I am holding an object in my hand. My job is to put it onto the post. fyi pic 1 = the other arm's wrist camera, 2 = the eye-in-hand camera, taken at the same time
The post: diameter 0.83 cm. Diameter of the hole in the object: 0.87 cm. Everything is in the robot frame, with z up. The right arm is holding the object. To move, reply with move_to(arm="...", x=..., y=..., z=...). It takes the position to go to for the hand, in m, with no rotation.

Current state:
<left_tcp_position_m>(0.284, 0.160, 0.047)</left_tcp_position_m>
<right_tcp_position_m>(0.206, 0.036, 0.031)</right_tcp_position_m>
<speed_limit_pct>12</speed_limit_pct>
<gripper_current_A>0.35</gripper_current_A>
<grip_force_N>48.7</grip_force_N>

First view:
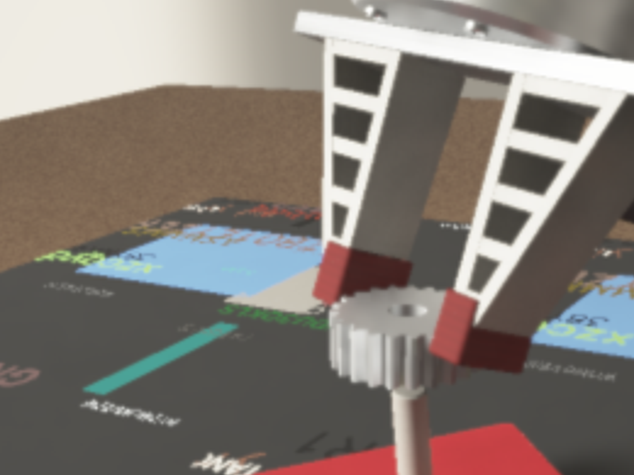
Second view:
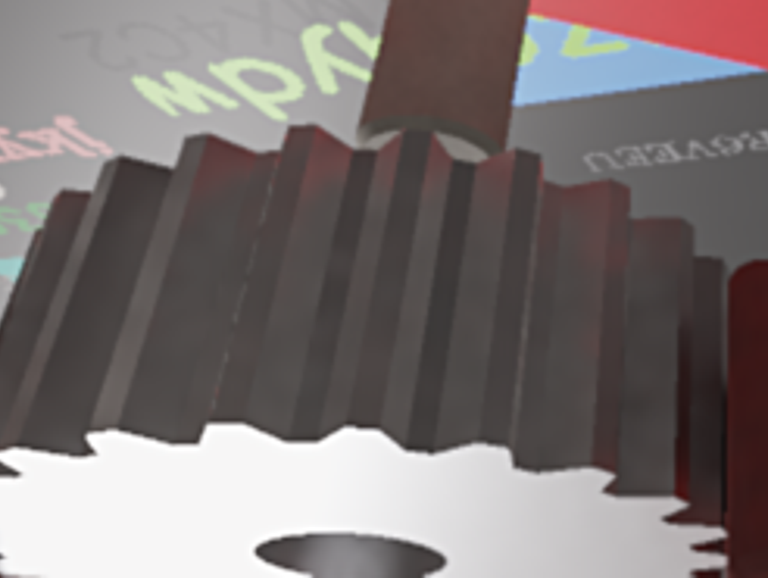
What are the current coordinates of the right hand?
(0.206, 0.036, 0.031)
